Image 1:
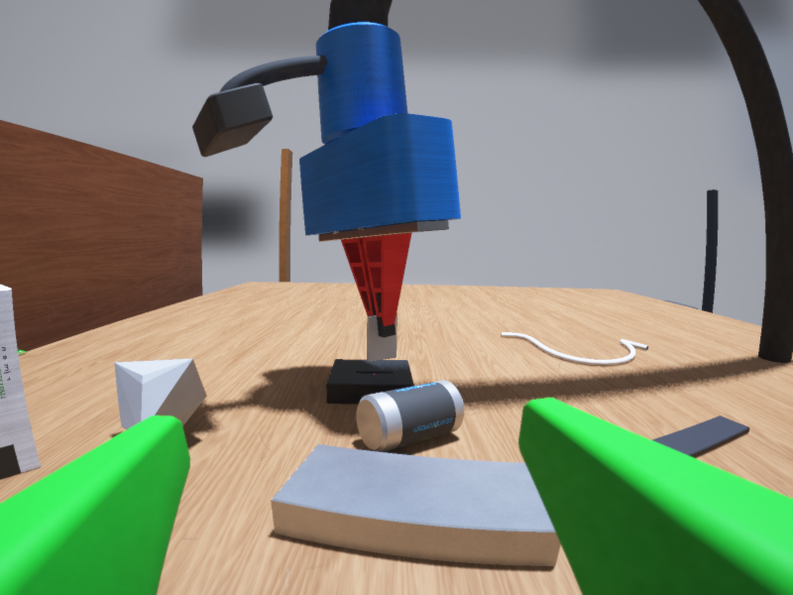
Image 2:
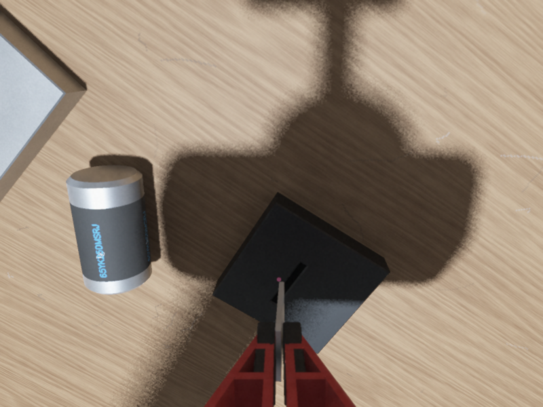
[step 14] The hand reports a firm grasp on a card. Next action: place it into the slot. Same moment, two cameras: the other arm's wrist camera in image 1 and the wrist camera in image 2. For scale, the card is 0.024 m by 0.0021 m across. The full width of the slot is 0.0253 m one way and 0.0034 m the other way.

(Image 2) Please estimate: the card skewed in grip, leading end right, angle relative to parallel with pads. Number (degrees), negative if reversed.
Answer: 3
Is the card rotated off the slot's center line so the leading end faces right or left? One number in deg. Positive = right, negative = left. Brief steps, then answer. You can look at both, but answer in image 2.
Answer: Leading end at x=281, y=304
30 mm back along its center line: x=278, y=353
If it were straight, that would be at x=278, y=353
The difference has a component of 0.0 px right
At about 2.67 px/mm, that's 0.0 / 2.67 = 0.0 mm
Its rear end leans asin(0.0 / 30) = 0° that way
Answer: 0
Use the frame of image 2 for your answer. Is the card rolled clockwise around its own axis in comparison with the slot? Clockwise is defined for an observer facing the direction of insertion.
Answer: no
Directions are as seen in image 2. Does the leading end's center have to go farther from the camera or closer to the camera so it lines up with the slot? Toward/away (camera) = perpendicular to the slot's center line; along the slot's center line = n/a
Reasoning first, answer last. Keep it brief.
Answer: Image 2: leading end at x=281, y=304, slot at x=288, y=284
Image 1: leading end at x=381, y=359, slot at x=374, y=372
Let g be the gap along the axis, d the offset away from image 2's camera, and s the offset to the right in image 2
s ≈ -2.4 mm
In image 2 it looks 9.0 mm out along the axis: 0.55 g + 0.84 d + 0.01 s = 9.0
In image 1 it looks 9.1 mm out along the axis: 0.96 g + 0.14 d + 0.25 s = 9.1
Solving: g = 9.4 mm, d = 4.6 mm
Answer: closer
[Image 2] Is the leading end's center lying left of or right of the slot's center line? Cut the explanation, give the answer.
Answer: left
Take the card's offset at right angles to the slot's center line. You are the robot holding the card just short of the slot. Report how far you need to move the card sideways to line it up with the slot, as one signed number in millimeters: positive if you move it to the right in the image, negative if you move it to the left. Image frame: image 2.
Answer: +2.4 mm
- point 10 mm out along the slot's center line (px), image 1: x=374, y=358
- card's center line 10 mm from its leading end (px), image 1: x=382, y=345
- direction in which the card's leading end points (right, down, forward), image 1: [-0.02, 0.99, 0.12]
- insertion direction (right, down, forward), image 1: [-0.02, 0.99, 0.12]
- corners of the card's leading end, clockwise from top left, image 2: x=279, y=281, x=284, y=281, x=284, y=326, x=279, y=326
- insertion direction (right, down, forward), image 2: [0.07, -0.35, 0.93]
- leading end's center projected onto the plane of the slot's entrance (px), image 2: x=282, y=292
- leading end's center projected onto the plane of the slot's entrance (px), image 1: x=381, y=372
